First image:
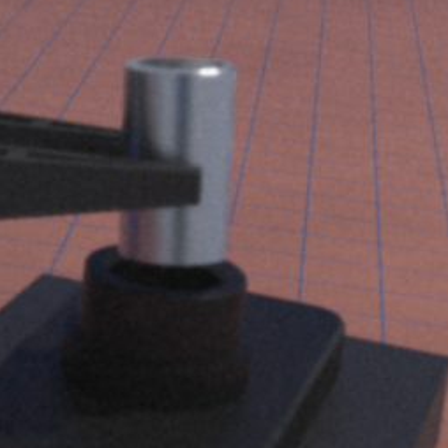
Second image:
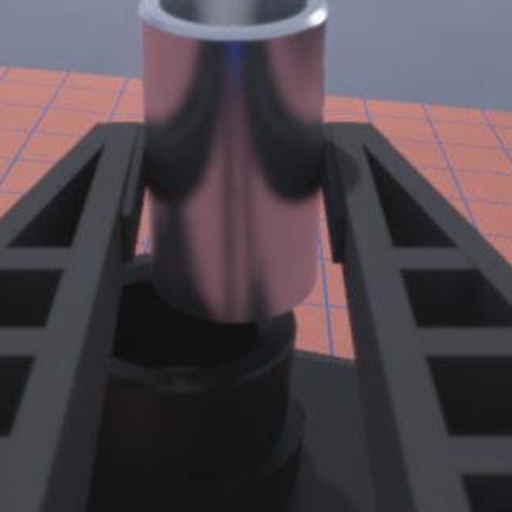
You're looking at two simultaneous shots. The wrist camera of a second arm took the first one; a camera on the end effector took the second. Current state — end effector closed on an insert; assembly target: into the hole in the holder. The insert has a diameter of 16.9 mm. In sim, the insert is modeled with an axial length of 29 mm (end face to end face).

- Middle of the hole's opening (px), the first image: [166, 268]
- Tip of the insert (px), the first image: [174, 252]
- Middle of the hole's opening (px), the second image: [173, 311]
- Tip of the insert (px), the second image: [234, 270]
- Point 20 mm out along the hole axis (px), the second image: [186, 129]
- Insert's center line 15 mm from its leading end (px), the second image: [233, 139]
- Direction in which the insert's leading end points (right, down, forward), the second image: [0.00, 0.90, 0.43]
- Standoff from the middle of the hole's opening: 4.6 mm
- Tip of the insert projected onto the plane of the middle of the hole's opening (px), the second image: [230, 310]
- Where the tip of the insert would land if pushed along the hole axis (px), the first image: [170, 281]
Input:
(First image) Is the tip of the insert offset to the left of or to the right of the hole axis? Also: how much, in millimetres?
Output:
Right, 0.9 mm
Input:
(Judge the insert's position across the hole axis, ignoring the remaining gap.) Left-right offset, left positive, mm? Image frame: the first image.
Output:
-0.9 mm
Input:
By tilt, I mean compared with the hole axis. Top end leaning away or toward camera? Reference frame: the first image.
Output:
away
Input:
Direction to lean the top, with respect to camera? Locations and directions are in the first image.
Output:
Toward the camera.
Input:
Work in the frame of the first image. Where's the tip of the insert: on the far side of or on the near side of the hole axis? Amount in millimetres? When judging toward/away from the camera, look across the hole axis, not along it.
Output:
Near side, 5.9 mm
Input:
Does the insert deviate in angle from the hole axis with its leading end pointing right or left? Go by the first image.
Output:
Right
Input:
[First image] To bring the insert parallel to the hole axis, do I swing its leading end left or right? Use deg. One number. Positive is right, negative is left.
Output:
-5
